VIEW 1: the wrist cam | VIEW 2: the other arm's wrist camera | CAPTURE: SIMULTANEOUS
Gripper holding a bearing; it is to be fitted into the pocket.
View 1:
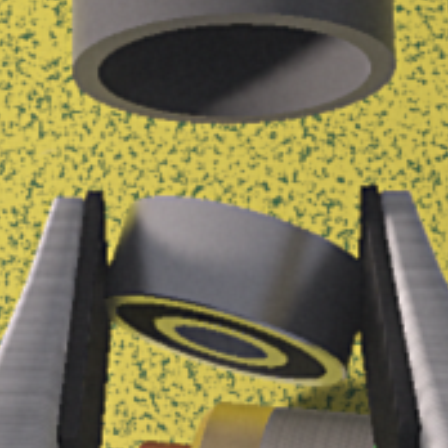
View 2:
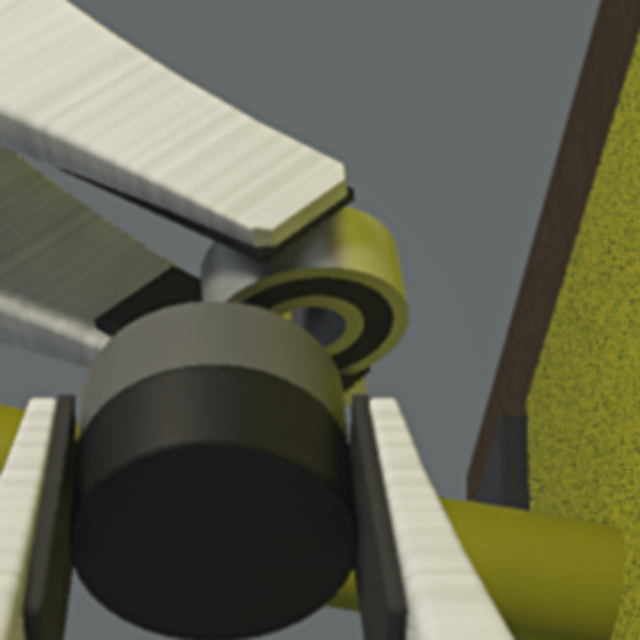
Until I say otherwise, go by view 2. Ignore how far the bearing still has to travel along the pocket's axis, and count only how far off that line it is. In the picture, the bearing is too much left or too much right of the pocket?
Too much right

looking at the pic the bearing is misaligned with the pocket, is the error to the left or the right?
to the right

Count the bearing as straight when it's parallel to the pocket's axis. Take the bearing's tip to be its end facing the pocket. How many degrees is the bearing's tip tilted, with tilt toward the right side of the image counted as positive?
4°

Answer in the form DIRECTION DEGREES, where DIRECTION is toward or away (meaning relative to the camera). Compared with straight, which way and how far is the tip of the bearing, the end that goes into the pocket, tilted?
away 17
